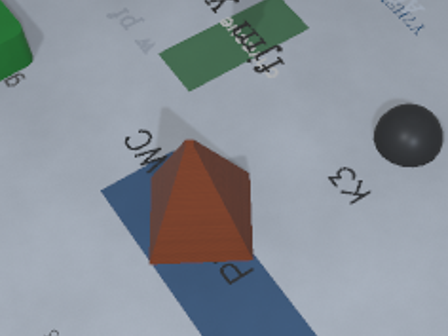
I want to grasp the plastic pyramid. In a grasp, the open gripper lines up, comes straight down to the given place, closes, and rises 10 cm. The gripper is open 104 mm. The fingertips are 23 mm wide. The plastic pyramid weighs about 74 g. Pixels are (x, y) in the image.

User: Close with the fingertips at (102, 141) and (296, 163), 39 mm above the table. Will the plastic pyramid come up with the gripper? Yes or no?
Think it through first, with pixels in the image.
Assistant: Way in: clear.
The fingers overlap it by 25 mm from their tips.
Width at the pads: 27 mm
Once gripped, the pads press on it about 25° from head-on.
Weight: about 74 g
Center of mass: (198, 199), 9 mm horizontally from the middle of where it's gripped
The pads can hold that.
Answer: Yes
